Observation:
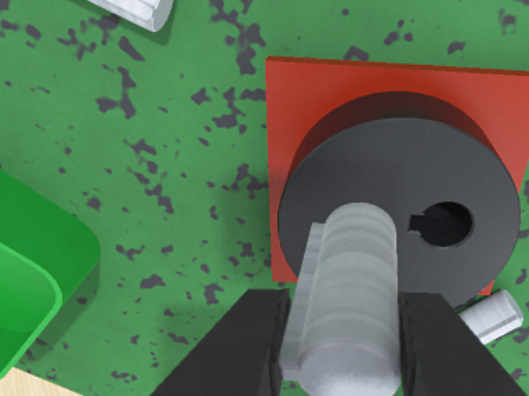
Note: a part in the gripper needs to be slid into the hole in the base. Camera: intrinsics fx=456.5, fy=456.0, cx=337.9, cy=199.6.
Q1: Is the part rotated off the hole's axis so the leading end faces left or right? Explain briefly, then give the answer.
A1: Leading end at [359, 231]
30 mm back along its center line: [351, 328]
If it were straight, that would be at [359, 328]
The difference has a component of 8.0 px left
At about 5.69 px/mm, that's 8.0 / 5.69 = 1.4 mm
Its rear end leans asin(1.4 / 30) = 3° that way, so its leading end points right
=> Right
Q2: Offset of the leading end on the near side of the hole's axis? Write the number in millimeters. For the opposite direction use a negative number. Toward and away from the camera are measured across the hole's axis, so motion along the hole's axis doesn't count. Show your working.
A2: Leading end at [359, 231], hole at [445, 226]
Gap along the axis ≈ 46.1 mm
Pushed straight in, it lands at [360, 149]
Its miss has a component of 89.3 px to the near side
Scale that way ≈ 2.62 px/mm
Offset = 89.3 / 2.62 = 34.1 mm
=> 34.1
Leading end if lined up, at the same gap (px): [473, 324]
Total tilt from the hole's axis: 3°
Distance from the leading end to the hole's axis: 41.2 mm
